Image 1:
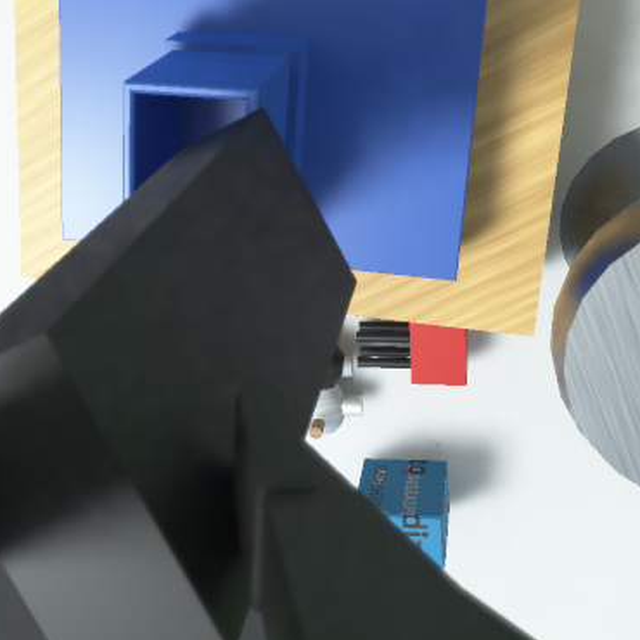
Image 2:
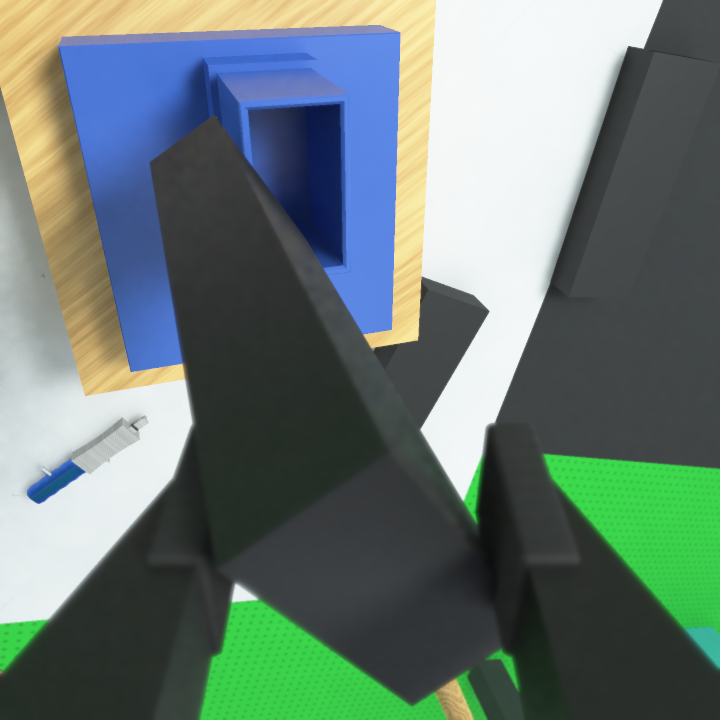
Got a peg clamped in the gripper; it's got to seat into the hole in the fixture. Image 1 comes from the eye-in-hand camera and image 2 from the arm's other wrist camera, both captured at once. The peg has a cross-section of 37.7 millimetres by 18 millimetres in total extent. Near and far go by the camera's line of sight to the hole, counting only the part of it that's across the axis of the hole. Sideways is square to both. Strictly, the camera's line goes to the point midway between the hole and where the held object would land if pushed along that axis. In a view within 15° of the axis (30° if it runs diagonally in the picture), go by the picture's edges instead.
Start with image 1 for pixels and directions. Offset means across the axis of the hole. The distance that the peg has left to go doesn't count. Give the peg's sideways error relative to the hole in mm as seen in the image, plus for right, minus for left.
+16.8 mm
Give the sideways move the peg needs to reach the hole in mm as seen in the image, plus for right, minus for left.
-16.8 mm
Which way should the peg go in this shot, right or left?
It should go left.
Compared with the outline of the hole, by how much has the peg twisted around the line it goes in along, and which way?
Anticlockwise, 31°.
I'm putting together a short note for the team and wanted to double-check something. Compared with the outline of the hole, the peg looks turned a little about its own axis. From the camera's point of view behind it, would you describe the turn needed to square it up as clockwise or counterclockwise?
Clockwise
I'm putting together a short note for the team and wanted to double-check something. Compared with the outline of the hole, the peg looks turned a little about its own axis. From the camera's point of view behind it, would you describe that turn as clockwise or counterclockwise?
Counterclockwise
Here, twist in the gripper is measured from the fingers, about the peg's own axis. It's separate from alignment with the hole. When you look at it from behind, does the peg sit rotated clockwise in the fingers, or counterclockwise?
counterclockwise
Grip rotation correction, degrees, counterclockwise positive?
-31°
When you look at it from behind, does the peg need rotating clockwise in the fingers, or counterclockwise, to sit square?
clockwise
